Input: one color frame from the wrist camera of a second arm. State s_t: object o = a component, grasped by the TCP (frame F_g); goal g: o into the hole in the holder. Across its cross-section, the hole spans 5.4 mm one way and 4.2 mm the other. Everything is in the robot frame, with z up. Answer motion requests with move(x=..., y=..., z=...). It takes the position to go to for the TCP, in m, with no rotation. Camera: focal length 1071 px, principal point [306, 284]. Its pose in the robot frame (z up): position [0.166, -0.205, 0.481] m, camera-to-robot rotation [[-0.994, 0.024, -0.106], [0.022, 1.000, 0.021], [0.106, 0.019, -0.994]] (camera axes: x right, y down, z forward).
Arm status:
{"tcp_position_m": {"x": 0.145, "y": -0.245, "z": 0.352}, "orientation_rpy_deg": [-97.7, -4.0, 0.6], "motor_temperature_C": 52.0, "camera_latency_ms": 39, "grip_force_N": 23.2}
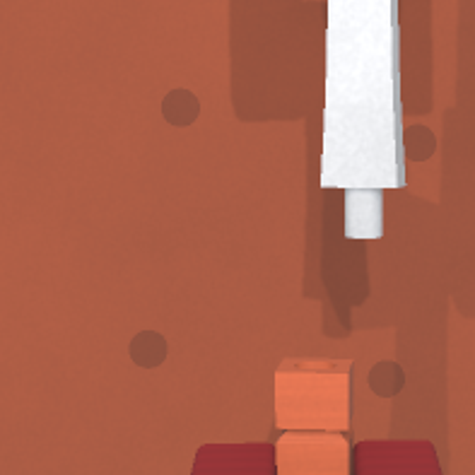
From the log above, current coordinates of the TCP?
{"x": 0.145, "y": -0.245, "z": 0.352}
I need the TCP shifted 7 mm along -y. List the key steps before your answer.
Now at {"x": 0.145, "y": -0.245, "z": 0.352}
Move by {"x": 0.000, "y": -0.007, "z": 0.000}
x: 0.145 + 0.000 = 0.145
y: -0.245 - 0.007 = -0.252
z: 0.352 + 0.000 = 0.352
Final answer: move(x=0.145, y=-0.252, z=0.352)
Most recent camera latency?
39 ms
